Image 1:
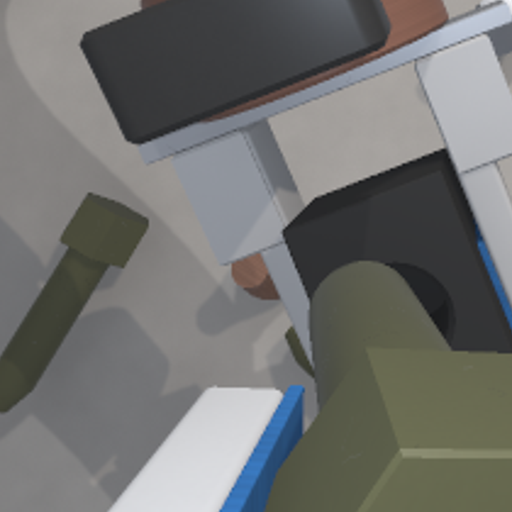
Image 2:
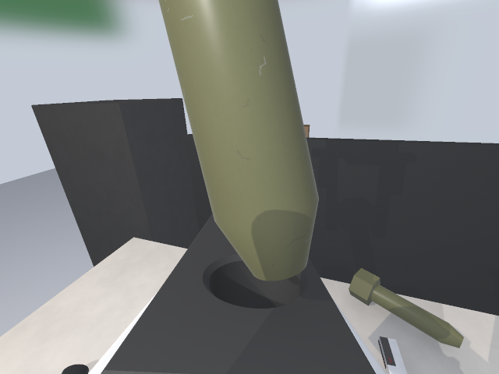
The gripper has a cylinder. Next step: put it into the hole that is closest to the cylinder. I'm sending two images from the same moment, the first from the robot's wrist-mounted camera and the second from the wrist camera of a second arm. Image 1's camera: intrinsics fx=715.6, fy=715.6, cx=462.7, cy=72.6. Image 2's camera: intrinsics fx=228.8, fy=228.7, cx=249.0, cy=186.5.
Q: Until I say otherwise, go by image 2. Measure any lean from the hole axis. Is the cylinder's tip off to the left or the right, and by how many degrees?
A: The right, 16°

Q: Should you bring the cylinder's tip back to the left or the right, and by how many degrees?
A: The left, 16°

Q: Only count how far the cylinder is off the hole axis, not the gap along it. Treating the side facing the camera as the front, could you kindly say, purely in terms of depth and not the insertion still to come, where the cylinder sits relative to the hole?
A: In front of it

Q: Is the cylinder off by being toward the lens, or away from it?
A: Toward the lens, 12 mm.

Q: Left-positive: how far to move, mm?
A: 6 mm
